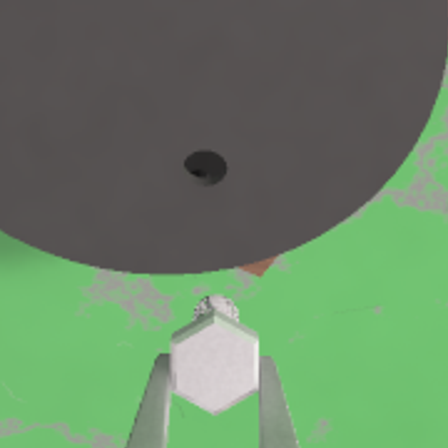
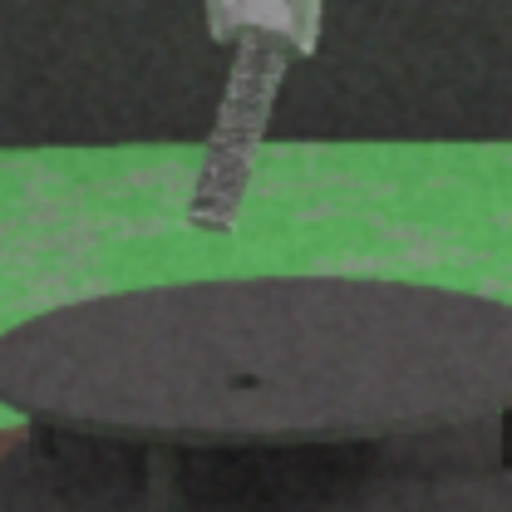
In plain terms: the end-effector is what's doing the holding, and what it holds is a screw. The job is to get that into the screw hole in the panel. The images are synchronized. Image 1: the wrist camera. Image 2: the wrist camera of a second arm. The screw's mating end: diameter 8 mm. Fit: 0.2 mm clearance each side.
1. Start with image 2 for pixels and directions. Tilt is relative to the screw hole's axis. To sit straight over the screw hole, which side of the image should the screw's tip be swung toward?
Right
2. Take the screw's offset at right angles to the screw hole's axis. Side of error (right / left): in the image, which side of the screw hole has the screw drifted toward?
Left
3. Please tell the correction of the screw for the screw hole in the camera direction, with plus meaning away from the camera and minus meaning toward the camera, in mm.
+11 mm
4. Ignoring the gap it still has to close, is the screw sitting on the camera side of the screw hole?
Yes
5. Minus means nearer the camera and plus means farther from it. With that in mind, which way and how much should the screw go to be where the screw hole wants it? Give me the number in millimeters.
+11 mm
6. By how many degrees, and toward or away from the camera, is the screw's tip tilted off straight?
28.6 degrees, toward the camera.
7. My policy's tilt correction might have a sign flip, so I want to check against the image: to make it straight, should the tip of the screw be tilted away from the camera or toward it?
The tip should be tilted away from the camera.
